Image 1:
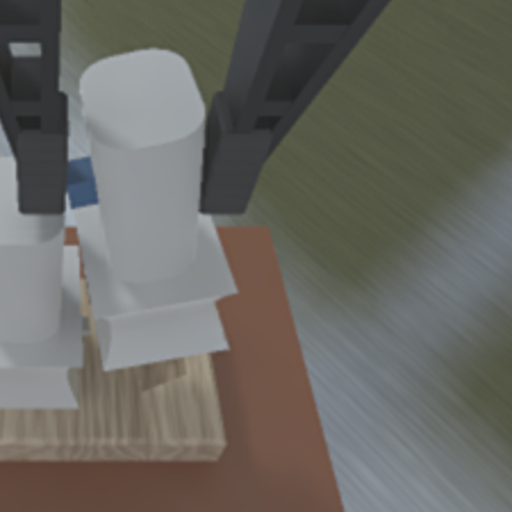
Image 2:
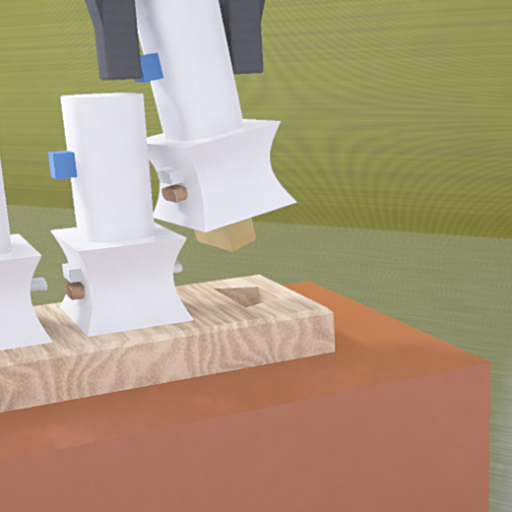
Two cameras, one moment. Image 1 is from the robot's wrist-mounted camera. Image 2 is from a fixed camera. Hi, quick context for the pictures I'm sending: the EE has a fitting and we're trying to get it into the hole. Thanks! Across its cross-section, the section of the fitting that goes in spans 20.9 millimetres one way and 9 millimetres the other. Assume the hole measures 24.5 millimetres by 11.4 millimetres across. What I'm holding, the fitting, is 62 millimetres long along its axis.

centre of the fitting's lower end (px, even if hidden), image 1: (150, 315)
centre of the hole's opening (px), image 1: (160, 348)
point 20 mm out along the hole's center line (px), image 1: (173, 302)
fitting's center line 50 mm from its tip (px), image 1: (142, 153)
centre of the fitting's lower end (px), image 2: (229, 241)
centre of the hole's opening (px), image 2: (248, 294)
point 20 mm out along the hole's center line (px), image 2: (243, 220)
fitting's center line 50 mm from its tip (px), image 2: (183, 42)
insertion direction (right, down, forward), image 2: [0.04, 0.95, 0.30]
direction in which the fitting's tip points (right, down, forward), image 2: [0.18, 0.91, 0.37]
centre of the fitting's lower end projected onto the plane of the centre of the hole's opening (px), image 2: (233, 297)
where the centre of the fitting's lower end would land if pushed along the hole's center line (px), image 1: (142, 348)
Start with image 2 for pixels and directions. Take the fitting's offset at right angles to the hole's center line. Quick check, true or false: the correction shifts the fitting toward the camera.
False
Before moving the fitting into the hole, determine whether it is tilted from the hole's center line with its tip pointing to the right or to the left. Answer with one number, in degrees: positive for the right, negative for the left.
9
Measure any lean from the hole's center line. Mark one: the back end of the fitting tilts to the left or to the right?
left
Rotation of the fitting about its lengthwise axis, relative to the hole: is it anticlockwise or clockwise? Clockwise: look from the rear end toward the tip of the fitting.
anticlockwise
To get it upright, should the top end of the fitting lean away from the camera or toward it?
away
